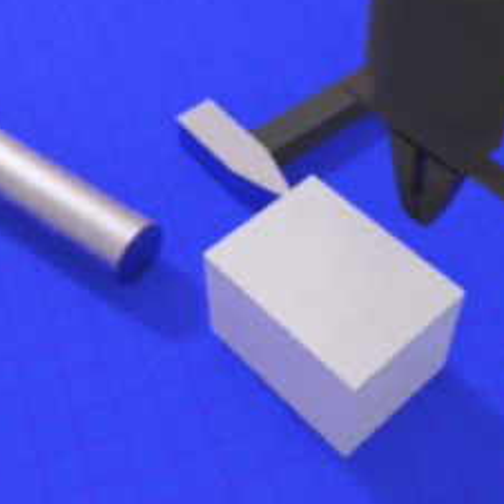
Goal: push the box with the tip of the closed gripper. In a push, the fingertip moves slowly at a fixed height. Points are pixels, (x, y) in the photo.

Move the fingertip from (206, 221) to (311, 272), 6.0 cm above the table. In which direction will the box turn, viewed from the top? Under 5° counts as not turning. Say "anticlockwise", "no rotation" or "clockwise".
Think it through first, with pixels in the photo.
In the photo, it goes mostly right.
The center of mass is at (328, 312). Projected to the push's height, it's at (330, 280).
The push's line passes through the center of mass.
Pushing right, through the center of mass, slides it with almost no turn.
Answer: no rotation
